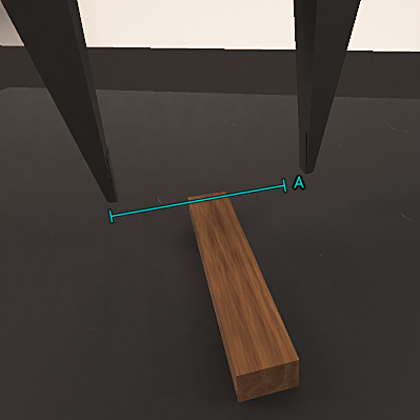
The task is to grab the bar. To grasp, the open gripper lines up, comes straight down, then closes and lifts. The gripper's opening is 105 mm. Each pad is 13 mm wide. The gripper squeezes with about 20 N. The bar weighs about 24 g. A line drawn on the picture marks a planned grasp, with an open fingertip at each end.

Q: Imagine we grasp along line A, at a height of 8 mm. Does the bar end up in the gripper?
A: Yes
